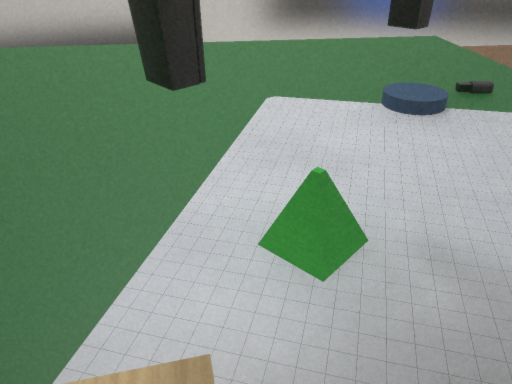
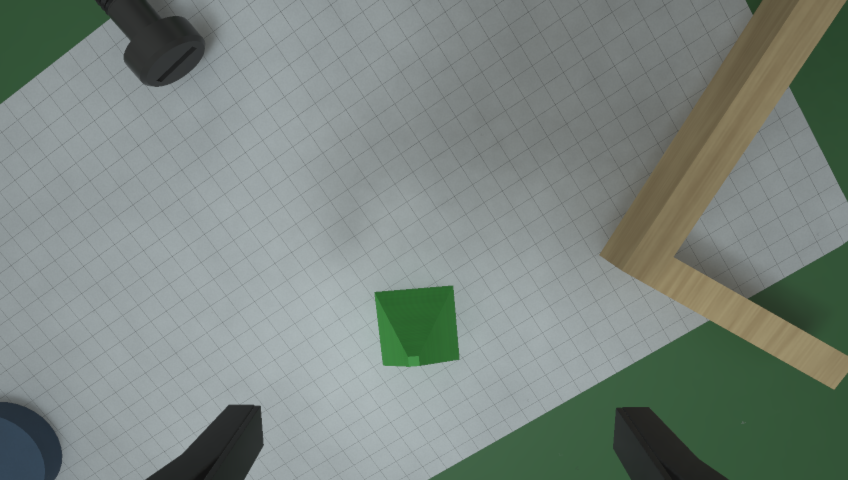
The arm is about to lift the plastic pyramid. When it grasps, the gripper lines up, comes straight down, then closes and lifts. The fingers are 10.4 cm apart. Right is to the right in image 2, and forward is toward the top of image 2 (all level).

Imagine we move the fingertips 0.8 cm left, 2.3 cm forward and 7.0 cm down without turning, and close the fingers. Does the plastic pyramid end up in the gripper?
No

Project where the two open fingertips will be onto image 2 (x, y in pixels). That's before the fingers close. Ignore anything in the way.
(297, 284) and (540, 284)

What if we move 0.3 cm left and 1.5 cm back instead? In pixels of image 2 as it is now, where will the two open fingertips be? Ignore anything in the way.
(255, 468) and (599, 471)

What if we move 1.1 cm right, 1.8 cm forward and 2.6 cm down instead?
(317, 335) and (624, 336)

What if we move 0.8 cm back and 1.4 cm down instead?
(278, 424) and (596, 426)

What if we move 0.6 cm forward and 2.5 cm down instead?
(286, 368) and (589, 369)

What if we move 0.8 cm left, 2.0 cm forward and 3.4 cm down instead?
(270, 321) and (562, 322)

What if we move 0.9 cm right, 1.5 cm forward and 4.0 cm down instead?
(321, 329) and (602, 330)
